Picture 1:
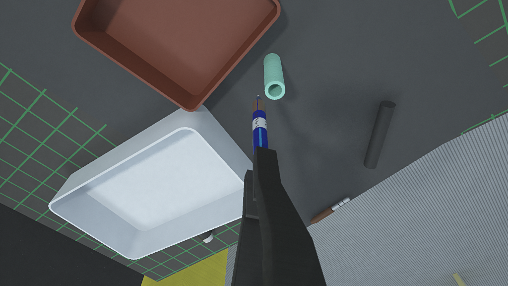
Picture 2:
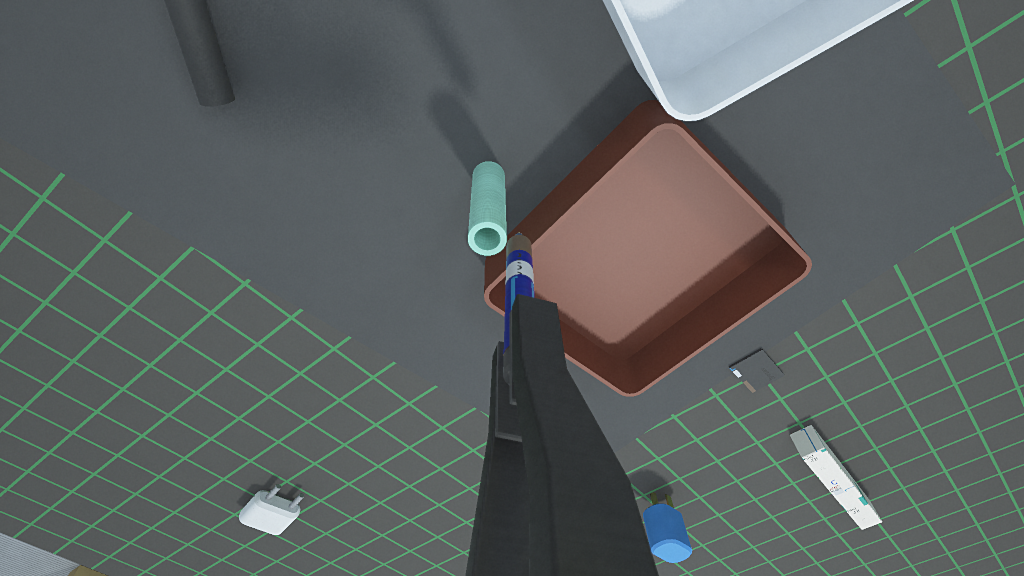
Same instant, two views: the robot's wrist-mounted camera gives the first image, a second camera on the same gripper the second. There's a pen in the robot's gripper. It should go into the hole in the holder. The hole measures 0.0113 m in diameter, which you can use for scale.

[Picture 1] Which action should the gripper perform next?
Tilt the pen's tail end 6 degrees closer to the camera, pivoting on its leading end. Shift the pen 14 mm right and 3 mm closer to the camera. Then push it straight in.
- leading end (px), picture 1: (258, 95)
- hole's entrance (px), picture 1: (275, 90)
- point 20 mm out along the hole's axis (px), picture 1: (276, 102)
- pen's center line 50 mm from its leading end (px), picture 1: (260, 136)
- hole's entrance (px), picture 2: (487, 239)
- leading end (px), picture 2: (518, 233)
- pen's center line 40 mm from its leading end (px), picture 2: (519, 279)
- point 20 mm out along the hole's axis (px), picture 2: (486, 265)
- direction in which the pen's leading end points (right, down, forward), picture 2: [0.00, -0.49, 0.87]
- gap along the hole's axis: 2 mm
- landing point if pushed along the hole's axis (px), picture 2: (518, 231)
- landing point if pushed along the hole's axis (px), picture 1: (258, 94)
